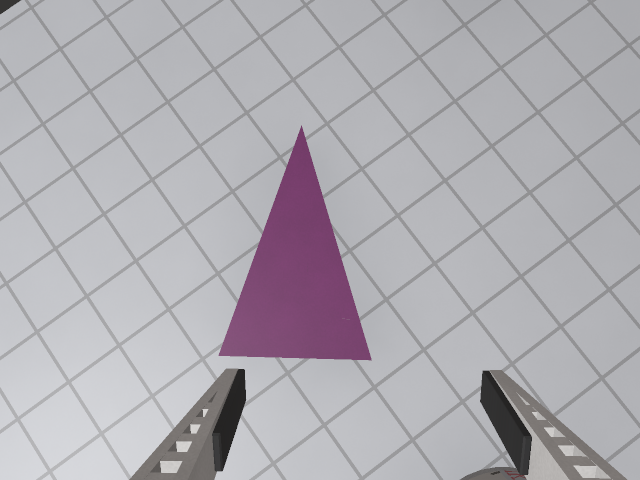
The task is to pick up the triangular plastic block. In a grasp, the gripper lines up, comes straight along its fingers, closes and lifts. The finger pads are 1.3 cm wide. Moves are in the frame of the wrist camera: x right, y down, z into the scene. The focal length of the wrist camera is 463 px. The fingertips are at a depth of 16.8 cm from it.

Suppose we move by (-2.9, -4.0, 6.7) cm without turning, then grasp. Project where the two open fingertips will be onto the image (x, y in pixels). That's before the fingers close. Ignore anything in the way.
(209, 265) and (376, 265)

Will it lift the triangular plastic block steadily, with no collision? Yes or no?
Yes

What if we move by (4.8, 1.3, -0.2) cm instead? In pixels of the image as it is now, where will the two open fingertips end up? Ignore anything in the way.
(378, 421) and (618, 423)

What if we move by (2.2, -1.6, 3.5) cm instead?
(308, 324) and (503, 324)

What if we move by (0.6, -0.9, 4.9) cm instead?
(274, 331) and (456, 332)

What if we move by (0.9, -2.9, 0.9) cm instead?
(272, 300) and (495, 300)

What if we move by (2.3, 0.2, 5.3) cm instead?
(311, 354) and (490, 355)

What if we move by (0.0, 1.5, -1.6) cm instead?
(238, 444) and (497, 447)
